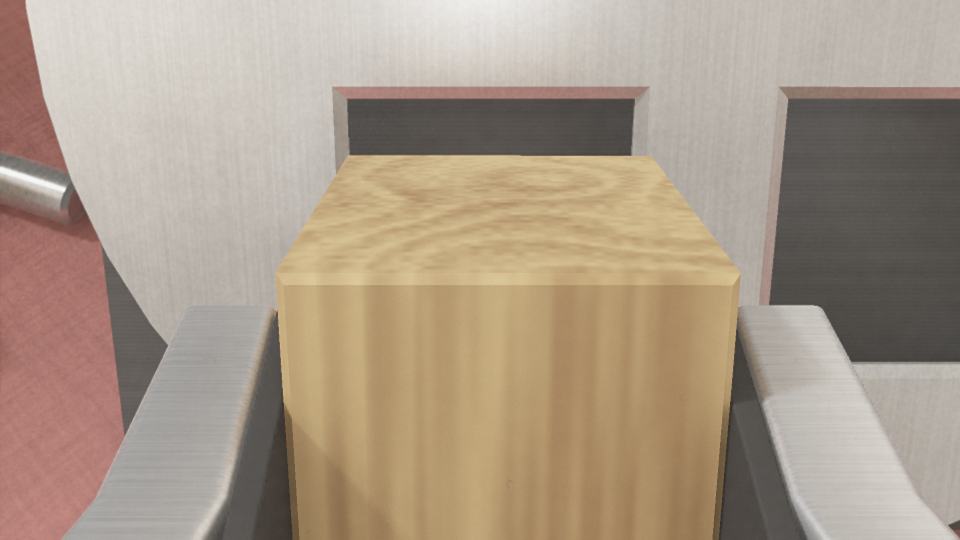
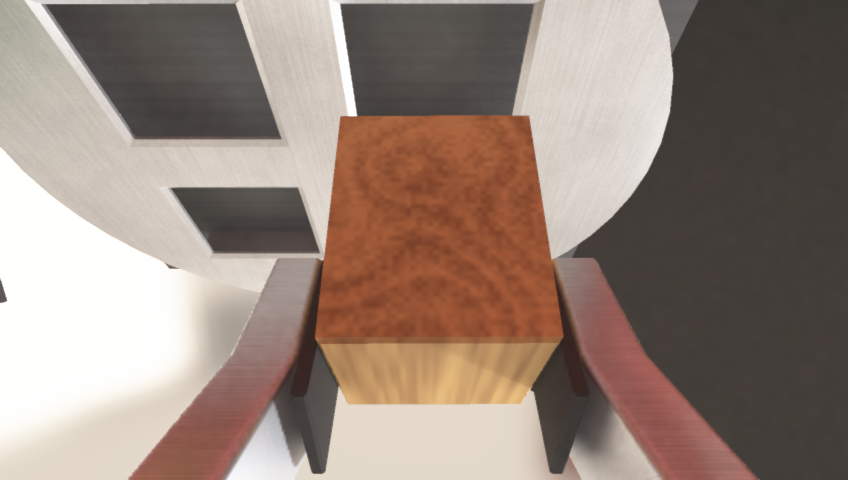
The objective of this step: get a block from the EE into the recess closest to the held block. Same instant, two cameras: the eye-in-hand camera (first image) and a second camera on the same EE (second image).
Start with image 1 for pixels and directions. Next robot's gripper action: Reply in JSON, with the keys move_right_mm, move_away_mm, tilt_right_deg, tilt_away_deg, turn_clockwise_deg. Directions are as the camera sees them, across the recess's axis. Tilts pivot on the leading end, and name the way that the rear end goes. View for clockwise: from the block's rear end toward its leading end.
{"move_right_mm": -0.8, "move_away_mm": 0.7, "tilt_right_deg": 0, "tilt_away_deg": 0, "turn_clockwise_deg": 0}
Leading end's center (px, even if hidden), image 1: (498,296)
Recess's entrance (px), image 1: (490,239)
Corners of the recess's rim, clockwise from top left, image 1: (345,99), (636,99), (623,367), (356,367)
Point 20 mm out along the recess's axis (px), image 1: (491,279)
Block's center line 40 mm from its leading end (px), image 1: (504,438)
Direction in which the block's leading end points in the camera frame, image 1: [0.00, -0.31, 0.95]
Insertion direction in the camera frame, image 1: [0.00, -0.31, 0.95]
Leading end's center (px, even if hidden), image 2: (433,173)
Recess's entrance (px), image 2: (435,84)
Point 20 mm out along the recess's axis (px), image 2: (436,140)
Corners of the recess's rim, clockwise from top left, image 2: (338,6), (535,6), (507,142), (359,142)
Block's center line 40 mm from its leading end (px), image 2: (436,335)
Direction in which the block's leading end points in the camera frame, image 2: [0.00, -0.85, 0.53]
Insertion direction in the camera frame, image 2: [0.00, -0.85, 0.53]
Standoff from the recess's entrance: 29.4 mm
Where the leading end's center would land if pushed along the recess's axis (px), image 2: (432,86)
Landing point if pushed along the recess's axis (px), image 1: (495,234)
